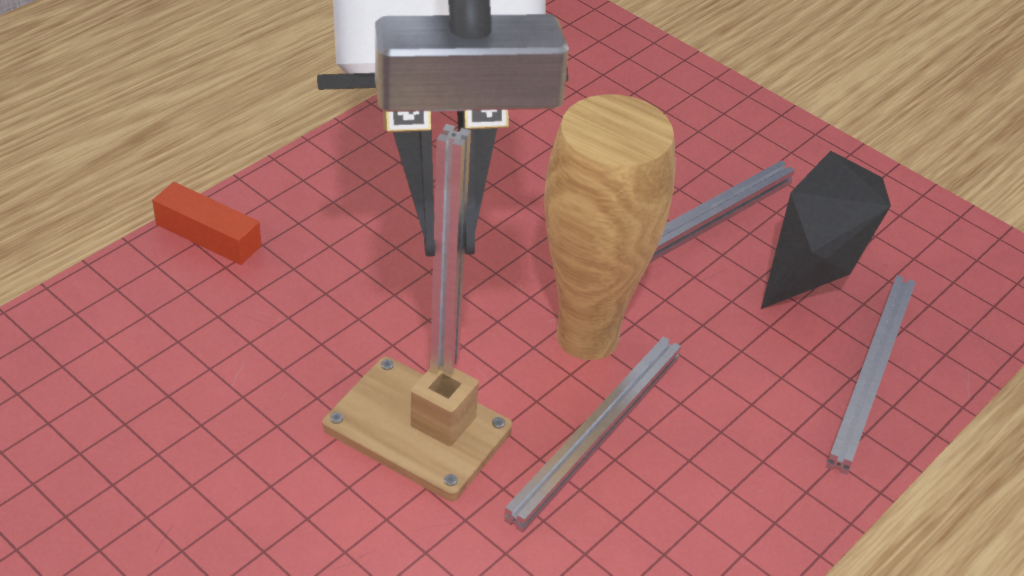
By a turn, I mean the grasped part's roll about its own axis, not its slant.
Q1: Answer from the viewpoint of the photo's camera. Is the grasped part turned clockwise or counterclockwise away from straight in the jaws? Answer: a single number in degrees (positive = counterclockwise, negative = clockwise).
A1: -26

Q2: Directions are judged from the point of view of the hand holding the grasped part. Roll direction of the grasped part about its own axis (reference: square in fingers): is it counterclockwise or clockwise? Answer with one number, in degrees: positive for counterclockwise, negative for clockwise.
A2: -26

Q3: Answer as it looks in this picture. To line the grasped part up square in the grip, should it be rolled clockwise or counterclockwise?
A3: counterclockwise
